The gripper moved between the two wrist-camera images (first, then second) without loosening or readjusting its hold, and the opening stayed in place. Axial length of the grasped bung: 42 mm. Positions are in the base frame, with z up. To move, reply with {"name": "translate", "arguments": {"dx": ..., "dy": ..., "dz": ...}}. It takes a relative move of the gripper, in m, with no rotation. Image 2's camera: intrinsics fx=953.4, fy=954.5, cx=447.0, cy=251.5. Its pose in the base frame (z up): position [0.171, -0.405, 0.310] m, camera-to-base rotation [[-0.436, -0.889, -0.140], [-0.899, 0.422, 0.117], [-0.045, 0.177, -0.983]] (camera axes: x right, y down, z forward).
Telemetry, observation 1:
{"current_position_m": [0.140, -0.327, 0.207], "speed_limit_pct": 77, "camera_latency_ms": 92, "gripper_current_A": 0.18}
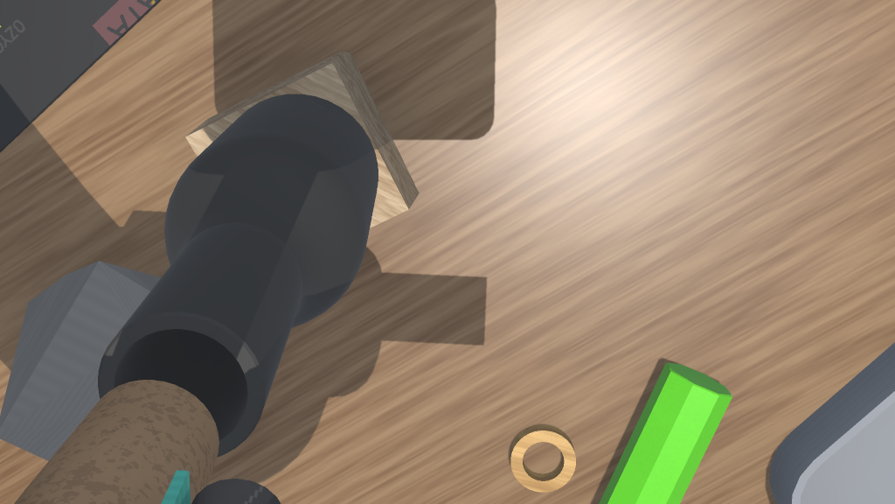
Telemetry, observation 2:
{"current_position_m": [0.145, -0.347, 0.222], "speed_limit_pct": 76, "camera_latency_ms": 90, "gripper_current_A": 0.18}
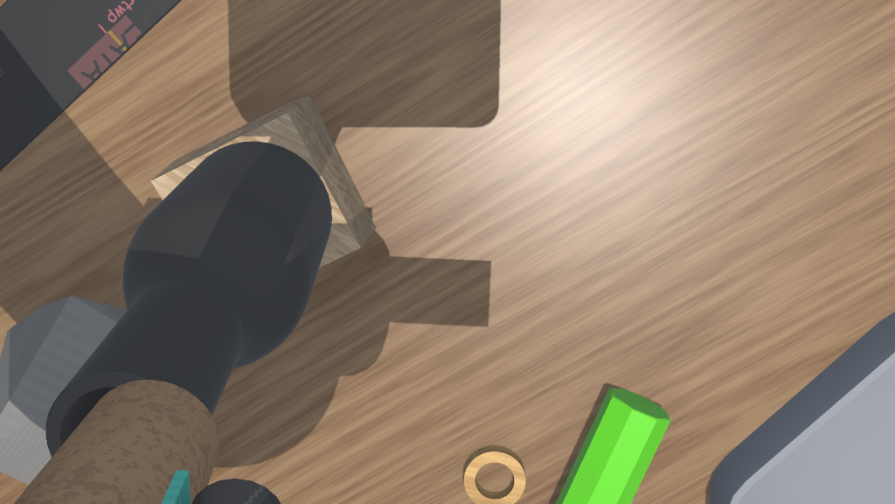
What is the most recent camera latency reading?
90 ms
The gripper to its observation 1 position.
{"name": "translate", "arguments": {"dx": -0.005, "dy": 0.020, "dz": -0.015}}
